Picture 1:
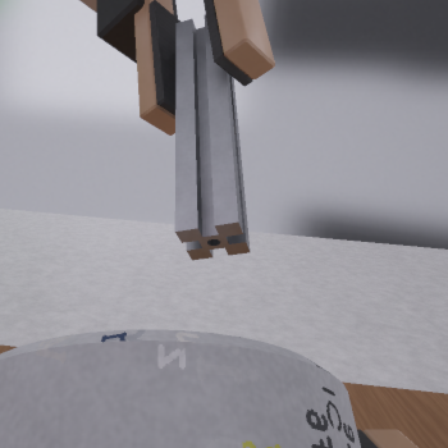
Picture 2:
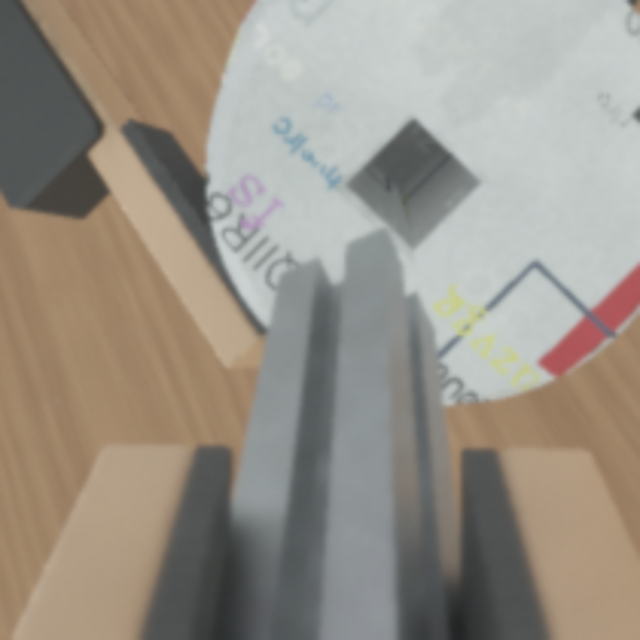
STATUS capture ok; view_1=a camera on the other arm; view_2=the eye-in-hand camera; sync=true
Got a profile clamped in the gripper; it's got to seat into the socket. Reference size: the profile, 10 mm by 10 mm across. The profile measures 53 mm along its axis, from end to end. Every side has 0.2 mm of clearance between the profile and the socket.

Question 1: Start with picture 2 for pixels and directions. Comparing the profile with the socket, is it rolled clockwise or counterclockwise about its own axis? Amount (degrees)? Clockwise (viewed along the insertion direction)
19.7 degrees clockwise

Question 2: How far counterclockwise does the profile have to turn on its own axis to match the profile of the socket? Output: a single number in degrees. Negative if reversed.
19.7

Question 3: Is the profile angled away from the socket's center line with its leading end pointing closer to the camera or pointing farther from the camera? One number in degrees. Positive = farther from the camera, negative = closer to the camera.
1.9

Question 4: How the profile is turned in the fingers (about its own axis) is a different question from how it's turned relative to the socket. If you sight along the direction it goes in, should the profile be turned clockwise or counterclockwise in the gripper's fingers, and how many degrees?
Clockwise, 25.8 degrees

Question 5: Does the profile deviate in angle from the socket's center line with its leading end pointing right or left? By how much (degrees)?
3.2 degrees right

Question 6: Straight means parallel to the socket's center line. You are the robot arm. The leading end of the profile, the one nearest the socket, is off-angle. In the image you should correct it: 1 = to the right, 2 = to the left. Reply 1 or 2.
2

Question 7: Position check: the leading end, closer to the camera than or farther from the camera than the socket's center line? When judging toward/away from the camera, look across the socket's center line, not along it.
farther
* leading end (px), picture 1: [213, 242]
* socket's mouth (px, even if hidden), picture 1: [176, 393]
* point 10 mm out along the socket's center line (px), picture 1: [174, 324]
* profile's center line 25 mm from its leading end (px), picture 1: [208, 128]
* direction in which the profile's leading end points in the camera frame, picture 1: [-0.03, 0.83, -0.56]
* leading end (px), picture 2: [357, 301]
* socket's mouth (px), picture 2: [414, 186]
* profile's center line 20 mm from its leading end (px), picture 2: [353, 425]
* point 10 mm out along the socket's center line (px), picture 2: [424, 222]
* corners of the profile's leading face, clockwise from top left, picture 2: [279, 273], [384, 225], [434, 328], [329, 375]
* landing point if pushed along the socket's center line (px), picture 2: [347, 206]
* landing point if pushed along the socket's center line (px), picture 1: [226, 385]

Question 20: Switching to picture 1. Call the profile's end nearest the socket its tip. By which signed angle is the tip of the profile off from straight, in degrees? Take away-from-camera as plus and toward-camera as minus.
+3.2°

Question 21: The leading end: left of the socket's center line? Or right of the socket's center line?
right

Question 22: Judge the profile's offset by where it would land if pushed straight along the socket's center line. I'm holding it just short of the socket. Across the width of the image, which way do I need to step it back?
To the left.
